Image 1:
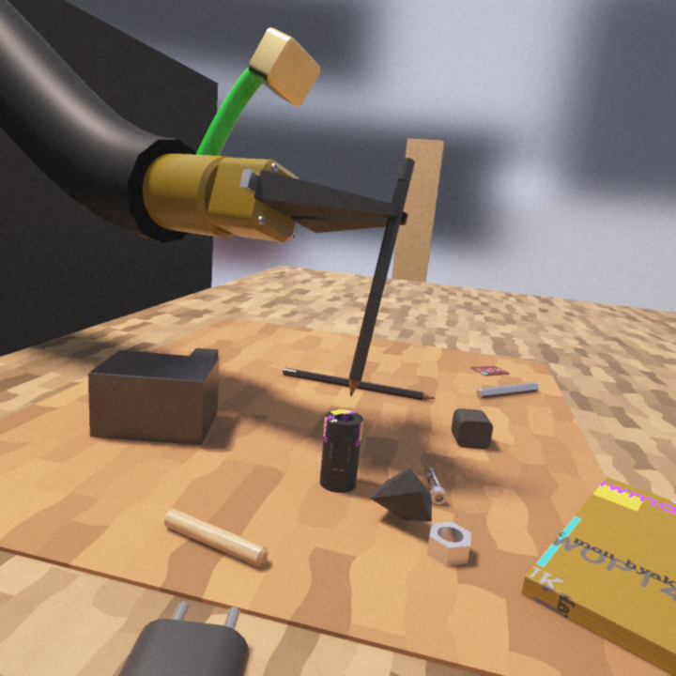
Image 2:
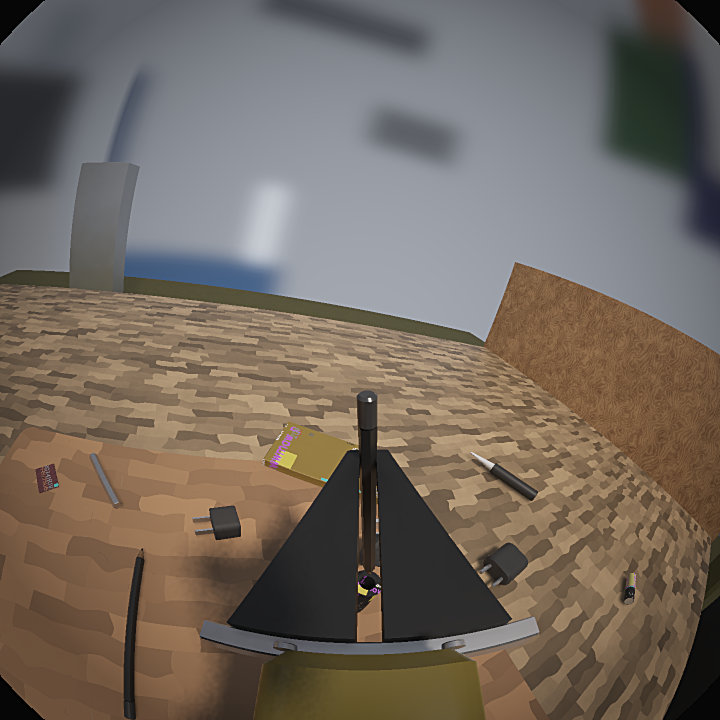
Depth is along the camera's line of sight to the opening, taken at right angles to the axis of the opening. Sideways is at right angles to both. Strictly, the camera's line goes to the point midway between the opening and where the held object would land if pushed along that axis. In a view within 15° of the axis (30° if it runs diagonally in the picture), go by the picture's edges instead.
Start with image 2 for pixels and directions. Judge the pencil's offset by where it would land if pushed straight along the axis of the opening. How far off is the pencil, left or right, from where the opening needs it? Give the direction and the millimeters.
2.9 mm left
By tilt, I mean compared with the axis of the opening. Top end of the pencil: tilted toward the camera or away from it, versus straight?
Toward
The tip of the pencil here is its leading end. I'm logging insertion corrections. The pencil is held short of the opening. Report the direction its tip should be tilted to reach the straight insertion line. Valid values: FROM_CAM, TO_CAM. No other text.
TO_CAM
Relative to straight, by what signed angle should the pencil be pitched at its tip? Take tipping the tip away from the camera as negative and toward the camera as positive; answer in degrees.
+9°
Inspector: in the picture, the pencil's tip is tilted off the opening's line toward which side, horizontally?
Right
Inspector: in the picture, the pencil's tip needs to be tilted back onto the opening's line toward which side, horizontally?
Left
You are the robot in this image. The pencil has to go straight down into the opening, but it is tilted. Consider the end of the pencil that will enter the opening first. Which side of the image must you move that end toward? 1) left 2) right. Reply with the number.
1
